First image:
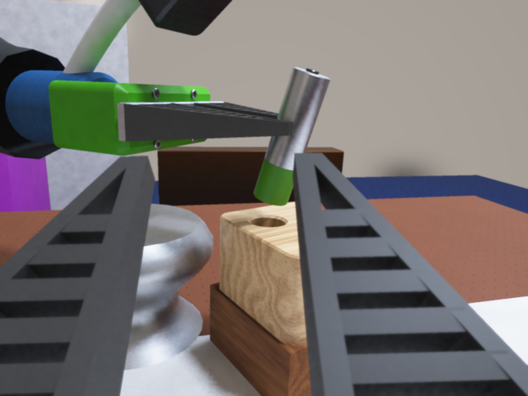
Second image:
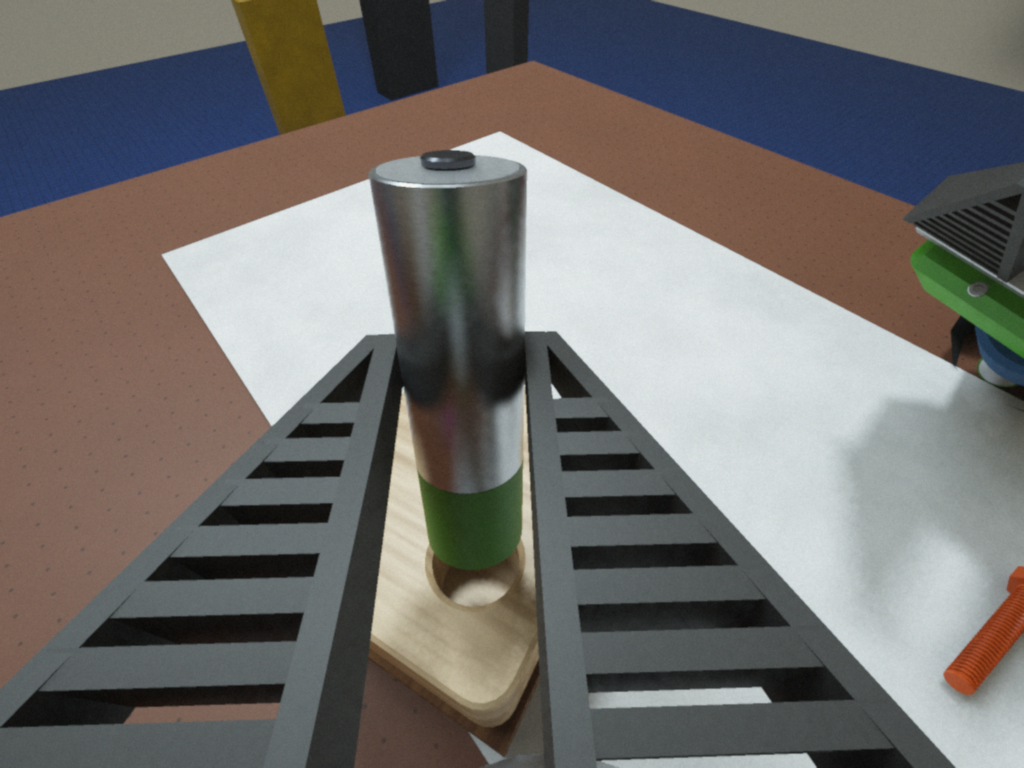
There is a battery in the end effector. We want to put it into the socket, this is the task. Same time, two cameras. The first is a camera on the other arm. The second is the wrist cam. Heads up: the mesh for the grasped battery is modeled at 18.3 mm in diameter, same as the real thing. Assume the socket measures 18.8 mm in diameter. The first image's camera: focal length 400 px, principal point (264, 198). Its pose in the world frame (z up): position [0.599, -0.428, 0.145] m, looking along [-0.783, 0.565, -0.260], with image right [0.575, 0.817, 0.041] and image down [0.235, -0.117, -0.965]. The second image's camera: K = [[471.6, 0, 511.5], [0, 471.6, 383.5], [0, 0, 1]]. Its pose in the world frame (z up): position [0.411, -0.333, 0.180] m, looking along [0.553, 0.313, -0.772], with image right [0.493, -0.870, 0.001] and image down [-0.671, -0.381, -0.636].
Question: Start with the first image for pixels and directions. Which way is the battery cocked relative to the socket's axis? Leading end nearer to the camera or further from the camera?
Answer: Further

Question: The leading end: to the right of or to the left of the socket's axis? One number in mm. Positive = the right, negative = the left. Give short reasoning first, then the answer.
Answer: Leading end at (270, 198), socket at (267, 220)
Gap along the axis ≈ 12.6 mm
Pushed straight in, it lands at (269, 221)
Its miss has a component of 1.4 px to the right
Scale that way ≈ 1.9 px/mm
Offset = 1.4 / 1.9 = 0.7 mm
Answer: +0.7

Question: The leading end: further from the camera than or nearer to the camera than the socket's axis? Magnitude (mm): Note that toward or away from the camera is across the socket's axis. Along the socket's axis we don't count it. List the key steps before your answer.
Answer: The first image: leading end at (270, 198), socket at (267, 220)
The second image: leading end at (475, 529), socket at (475, 557)
Let g be the gap along the axis, d the offset away from the first image's camera, and s the offset to the right in the first image
s ≈ 0.8 mm
In the first image it looks 11.6 mm out along the axis: 0.95 g + 0.31 d = 11.6
In the second image it looks 0.9 mm across the axis (right is positive): -0.98 d - 0.2 s = 0.9
Solving: g = 12.6 mm, d = -1.1 mm
Answer: Nearer, 1.1 mm

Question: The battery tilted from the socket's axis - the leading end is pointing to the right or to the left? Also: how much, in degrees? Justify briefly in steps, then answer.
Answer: Leading end at (270, 198)
50 mm back along its center line: (301, 104)
If it were straight, that would be at (274, 98)
The difference has a component of 26.4 px to the right
At about 2.09 px/mm, that's 26.4 / 2.09 = 12.6 mm
Its top leans asin(12.6 / 50) = 15° that way, so its leading end points to the left
Answer: Left, 15 degrees
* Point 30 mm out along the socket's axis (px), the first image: (270, 164)
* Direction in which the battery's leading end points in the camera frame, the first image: [-0.29, 0.89, 0.36]
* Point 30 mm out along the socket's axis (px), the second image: (464, 493)
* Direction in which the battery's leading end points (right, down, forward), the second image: [0.00, 0.82, 0.57]
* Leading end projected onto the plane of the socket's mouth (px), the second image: (478, 552)
